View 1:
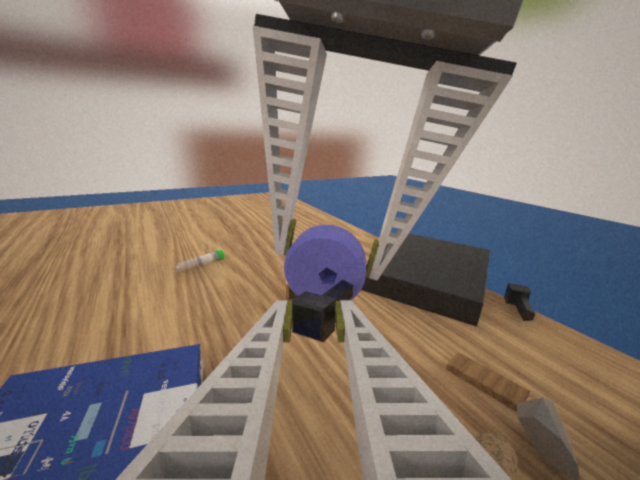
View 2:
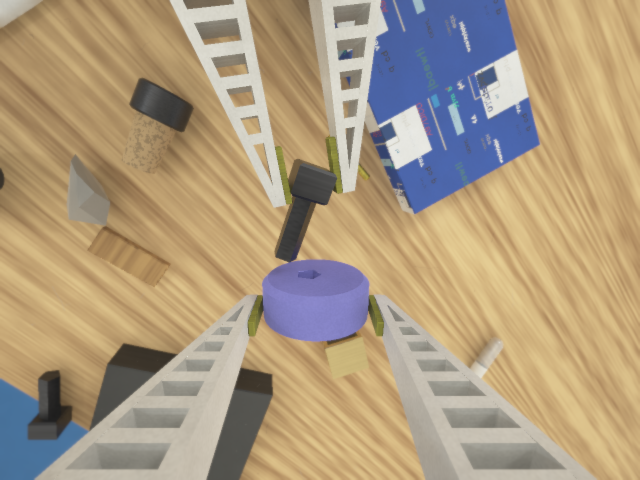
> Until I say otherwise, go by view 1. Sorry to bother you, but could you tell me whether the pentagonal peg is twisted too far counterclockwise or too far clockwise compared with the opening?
Counterclockwise
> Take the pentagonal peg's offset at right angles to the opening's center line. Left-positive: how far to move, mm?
9.8 mm
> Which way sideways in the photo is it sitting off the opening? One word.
right
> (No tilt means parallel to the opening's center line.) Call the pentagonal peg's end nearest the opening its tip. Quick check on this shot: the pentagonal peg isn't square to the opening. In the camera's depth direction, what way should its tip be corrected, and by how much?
Toward the camera, 3°
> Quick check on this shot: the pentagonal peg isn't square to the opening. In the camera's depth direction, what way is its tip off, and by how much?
Away from the camera, 3°
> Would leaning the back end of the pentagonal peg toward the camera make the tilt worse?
Yes
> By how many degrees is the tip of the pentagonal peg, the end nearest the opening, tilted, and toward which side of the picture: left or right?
20° to the right
